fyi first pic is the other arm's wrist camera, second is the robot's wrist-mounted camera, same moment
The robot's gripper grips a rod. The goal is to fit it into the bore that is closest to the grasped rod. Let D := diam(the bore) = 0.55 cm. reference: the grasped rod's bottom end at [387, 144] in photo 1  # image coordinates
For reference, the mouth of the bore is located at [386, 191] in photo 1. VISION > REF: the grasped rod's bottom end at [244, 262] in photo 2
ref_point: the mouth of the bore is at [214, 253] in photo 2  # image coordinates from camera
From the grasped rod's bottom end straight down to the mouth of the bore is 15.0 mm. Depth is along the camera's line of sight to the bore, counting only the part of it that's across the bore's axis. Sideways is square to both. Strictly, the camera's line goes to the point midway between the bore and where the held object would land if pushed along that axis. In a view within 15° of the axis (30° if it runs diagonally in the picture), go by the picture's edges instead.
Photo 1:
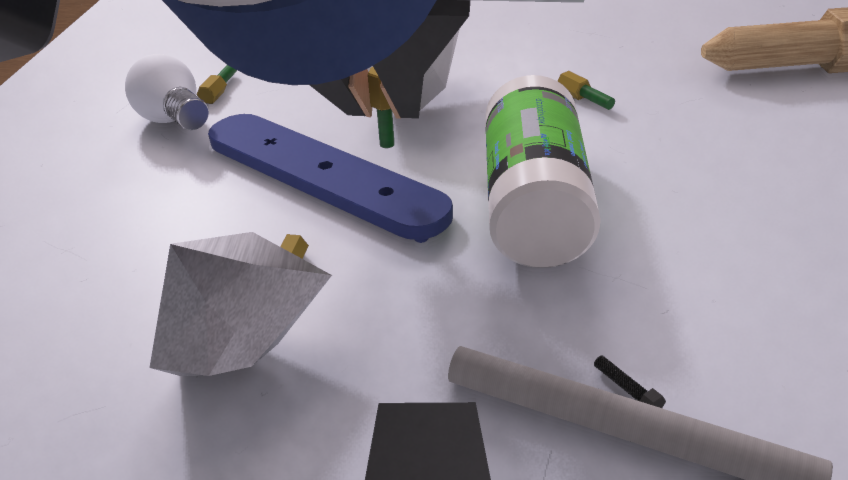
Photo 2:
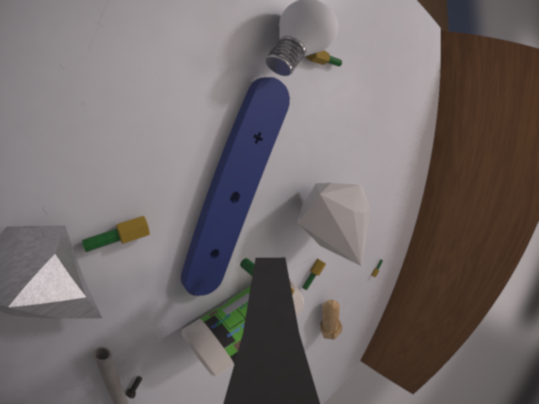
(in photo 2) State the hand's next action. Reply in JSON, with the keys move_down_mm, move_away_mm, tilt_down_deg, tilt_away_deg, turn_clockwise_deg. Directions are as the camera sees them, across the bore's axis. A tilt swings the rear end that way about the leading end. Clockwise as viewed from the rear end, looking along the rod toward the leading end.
{"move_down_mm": 6.3, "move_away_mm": -3.9, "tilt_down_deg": 0, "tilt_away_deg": 0, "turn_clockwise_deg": 0}
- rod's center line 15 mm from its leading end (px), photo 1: [384, 106]
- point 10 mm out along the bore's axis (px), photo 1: [384, 167]
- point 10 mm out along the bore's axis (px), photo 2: [225, 264]
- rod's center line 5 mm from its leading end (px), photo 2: [251, 268]
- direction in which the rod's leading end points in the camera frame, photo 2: [-0.66, -0.33, 0.68]
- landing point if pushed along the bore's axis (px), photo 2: [227, 248]
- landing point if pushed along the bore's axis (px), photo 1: [390, 179]

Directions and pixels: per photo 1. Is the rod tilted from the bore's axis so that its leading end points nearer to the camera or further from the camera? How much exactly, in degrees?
0 deg
